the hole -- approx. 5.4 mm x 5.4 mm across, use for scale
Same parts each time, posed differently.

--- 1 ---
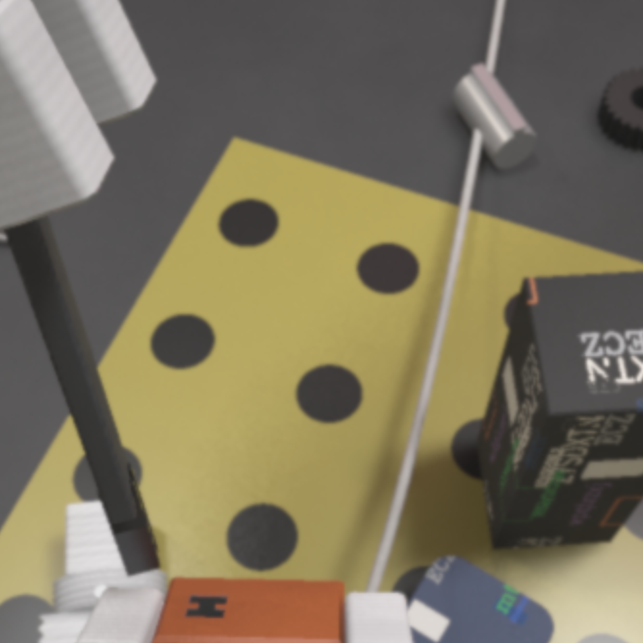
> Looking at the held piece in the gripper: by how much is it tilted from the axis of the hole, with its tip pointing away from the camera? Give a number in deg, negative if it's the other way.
15
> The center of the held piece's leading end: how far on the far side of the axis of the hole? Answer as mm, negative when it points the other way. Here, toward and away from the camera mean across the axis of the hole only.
1.9
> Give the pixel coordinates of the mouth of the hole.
(206, 606)

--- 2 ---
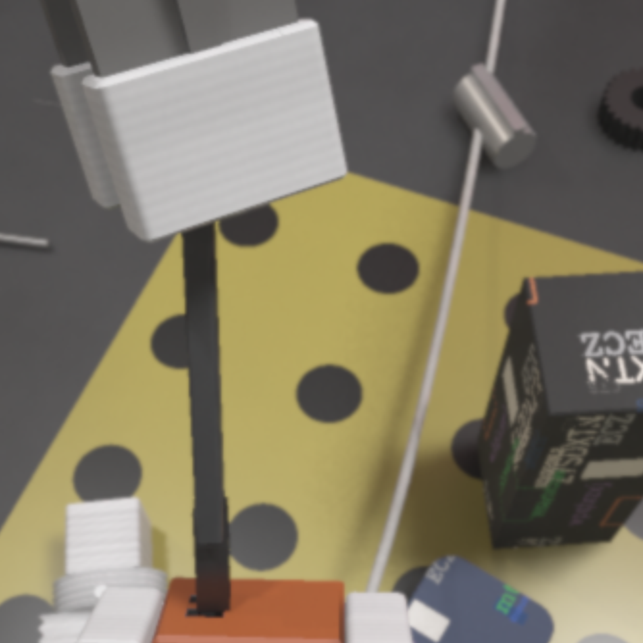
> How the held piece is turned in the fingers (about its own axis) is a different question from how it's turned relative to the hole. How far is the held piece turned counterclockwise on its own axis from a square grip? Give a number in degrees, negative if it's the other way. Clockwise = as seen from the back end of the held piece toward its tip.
-20
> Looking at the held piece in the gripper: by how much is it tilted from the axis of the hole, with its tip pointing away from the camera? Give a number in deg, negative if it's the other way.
0
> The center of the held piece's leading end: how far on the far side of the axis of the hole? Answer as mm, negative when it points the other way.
0.5
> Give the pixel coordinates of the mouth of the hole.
(206, 606)

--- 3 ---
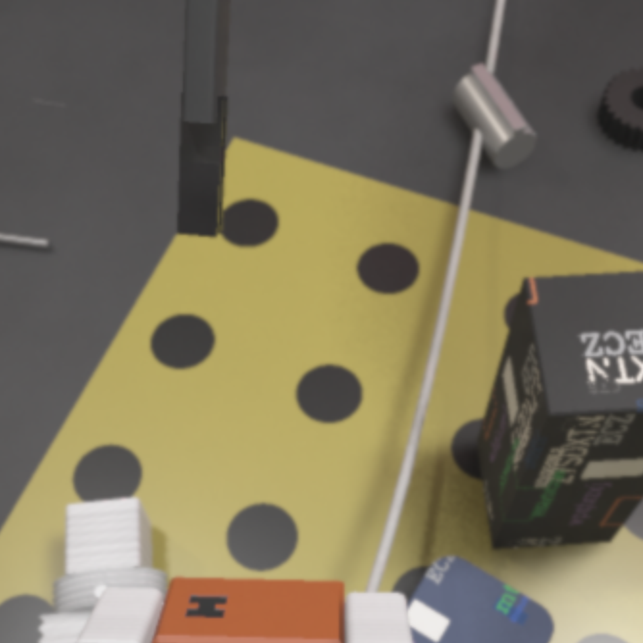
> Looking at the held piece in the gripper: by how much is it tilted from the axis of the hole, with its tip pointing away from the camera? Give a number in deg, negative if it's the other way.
-3
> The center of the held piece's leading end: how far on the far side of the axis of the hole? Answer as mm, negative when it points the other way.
0.9
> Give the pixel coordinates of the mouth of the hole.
(206, 606)

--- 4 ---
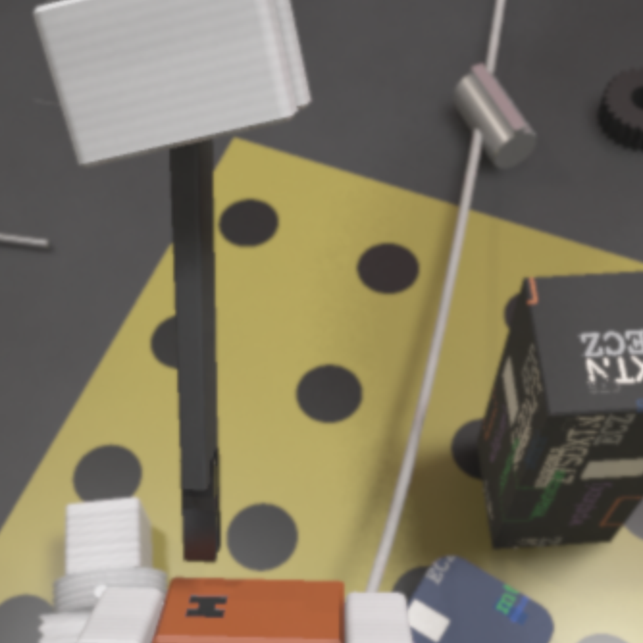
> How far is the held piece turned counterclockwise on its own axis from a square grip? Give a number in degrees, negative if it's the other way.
0
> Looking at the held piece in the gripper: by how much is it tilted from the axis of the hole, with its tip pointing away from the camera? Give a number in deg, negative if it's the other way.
-1
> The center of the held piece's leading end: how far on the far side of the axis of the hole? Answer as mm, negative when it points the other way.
4.3
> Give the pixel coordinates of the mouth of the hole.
(206, 606)

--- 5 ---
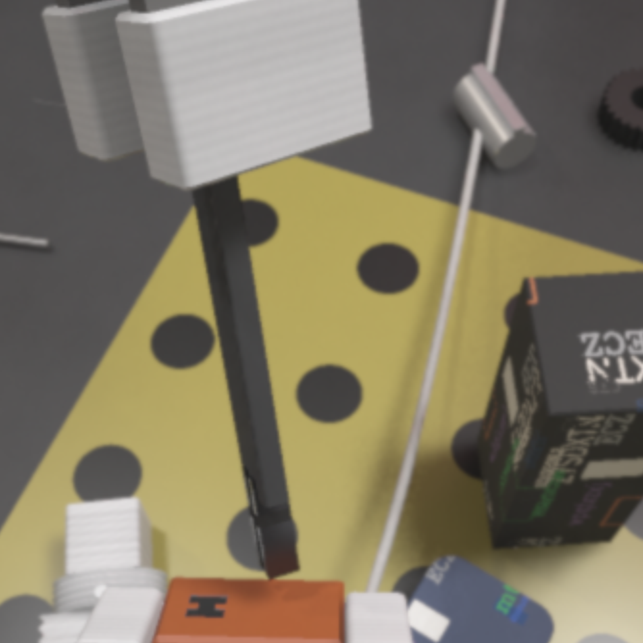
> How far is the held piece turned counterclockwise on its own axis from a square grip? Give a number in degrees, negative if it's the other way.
-14
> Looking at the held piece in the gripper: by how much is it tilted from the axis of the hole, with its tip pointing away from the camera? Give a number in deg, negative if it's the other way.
1
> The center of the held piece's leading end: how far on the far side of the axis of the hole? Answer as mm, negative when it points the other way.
0.2
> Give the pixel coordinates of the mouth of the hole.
(206, 606)

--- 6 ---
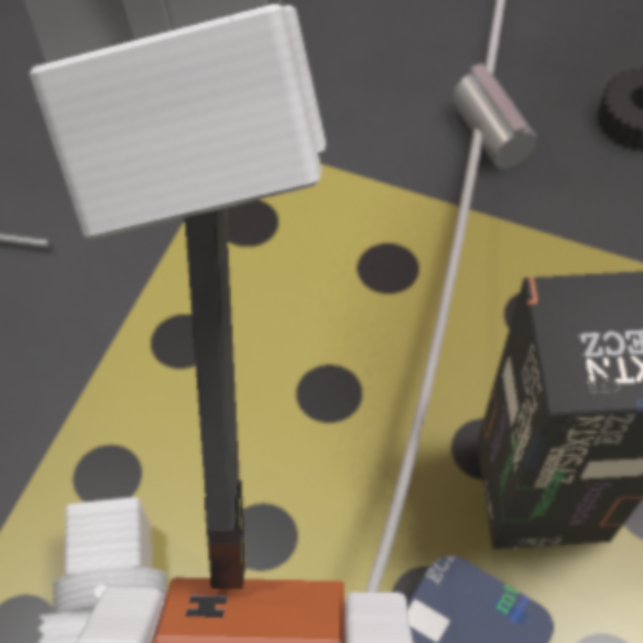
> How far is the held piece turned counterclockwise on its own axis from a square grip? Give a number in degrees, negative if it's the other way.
0
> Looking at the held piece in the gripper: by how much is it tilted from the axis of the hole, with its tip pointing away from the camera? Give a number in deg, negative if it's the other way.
8
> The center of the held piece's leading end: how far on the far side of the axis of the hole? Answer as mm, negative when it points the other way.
3.7
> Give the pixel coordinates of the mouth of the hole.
(206, 606)

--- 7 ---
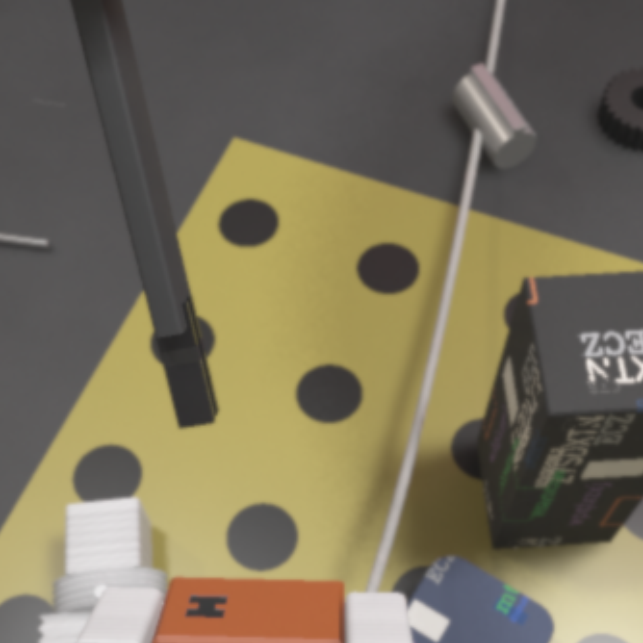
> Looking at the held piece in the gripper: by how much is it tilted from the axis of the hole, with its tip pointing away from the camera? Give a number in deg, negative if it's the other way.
-5
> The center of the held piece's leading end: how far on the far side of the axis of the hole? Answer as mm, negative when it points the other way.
0.0
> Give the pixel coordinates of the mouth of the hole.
(206, 606)

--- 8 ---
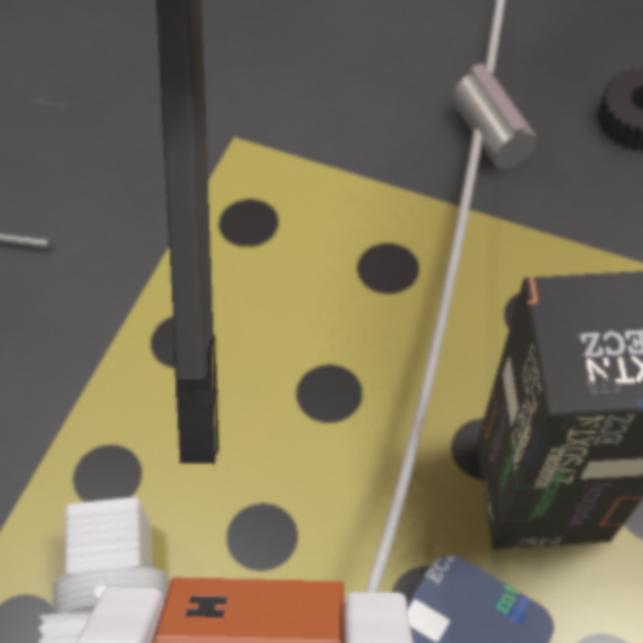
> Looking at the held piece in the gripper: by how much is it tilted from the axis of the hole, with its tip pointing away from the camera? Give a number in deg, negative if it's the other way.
0
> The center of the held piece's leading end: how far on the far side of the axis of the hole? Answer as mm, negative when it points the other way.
0.0
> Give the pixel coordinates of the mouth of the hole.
(206, 606)
